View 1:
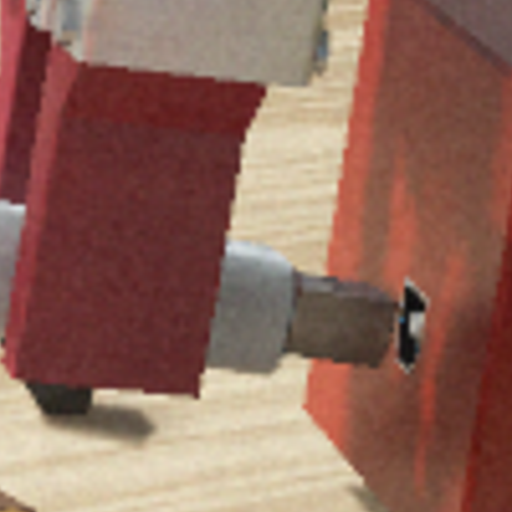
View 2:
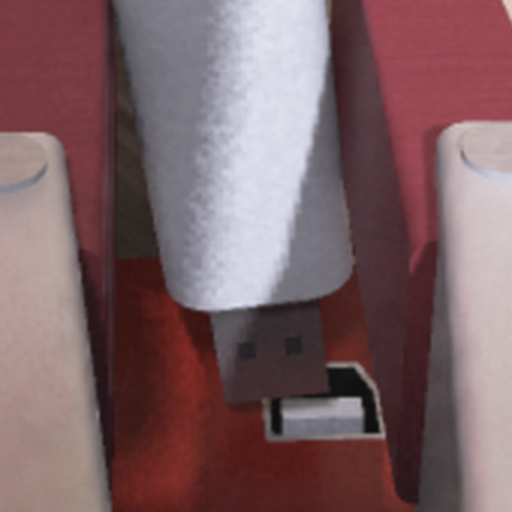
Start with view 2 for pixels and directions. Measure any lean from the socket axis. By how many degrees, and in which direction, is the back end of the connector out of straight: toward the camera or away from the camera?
5°, toward the camera
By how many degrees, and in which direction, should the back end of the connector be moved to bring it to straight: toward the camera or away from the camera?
5°, away from the camera
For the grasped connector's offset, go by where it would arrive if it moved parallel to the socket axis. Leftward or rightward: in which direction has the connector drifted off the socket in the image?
Leftward
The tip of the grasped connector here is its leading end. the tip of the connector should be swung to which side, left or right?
left
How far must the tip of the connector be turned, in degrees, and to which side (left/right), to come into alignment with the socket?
7 degrees, left
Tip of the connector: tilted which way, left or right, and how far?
7° to the right
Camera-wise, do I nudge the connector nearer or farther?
farther
